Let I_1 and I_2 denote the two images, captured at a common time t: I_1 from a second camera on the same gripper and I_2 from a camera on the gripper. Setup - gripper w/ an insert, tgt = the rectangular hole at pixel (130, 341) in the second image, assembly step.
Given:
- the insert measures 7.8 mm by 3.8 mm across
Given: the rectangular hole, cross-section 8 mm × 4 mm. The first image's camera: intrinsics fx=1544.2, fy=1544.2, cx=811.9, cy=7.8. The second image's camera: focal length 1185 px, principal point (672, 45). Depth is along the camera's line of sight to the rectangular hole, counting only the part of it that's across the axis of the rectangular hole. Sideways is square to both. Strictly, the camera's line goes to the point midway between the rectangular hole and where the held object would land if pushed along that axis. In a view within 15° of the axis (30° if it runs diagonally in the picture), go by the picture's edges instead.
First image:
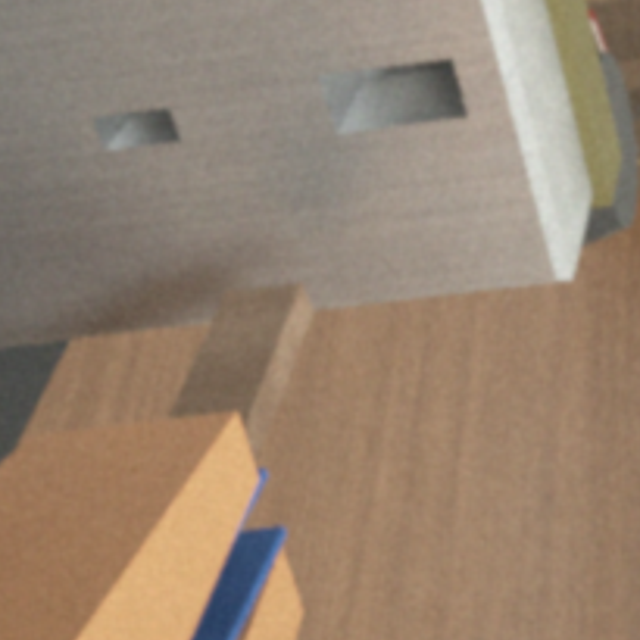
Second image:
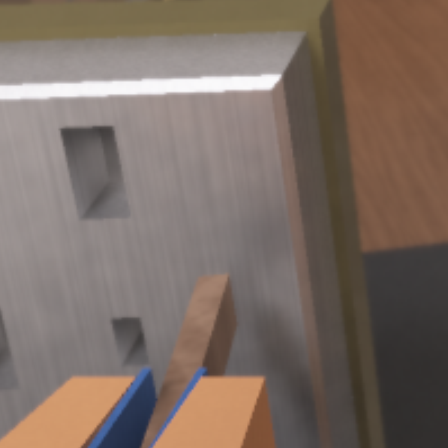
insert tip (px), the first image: (271, 298)
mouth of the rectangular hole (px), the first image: (136, 129)
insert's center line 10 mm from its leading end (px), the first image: (240, 372)
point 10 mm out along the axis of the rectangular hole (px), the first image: (95, 183)
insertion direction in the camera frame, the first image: [0.00, -0.45, 0.89]
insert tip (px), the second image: (218, 299)
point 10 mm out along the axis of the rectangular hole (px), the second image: (105, 386)
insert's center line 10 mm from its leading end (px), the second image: (205, 344)
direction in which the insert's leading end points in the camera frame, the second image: [-0.18, -0.36, 0.91]
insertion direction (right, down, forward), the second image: [-0.09, -0.36, 0.93]
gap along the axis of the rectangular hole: 9 mm
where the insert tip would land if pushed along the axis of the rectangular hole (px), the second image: (235, 262)
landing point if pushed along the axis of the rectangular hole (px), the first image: (297, 245)
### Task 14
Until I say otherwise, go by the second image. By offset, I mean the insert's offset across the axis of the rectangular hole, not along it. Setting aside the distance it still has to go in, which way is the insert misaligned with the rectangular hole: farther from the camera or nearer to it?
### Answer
Nearer
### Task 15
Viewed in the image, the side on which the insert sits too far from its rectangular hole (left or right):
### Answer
Right
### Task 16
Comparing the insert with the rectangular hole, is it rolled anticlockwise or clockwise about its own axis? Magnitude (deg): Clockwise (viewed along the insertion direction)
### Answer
0 degrees
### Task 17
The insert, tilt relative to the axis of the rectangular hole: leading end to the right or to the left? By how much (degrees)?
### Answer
left, 5 degrees
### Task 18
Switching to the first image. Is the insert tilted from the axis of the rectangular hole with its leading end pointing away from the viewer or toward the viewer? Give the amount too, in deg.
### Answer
toward, 4 degrees
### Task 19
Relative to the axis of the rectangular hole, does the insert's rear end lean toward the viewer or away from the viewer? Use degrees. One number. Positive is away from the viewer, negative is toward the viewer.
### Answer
4
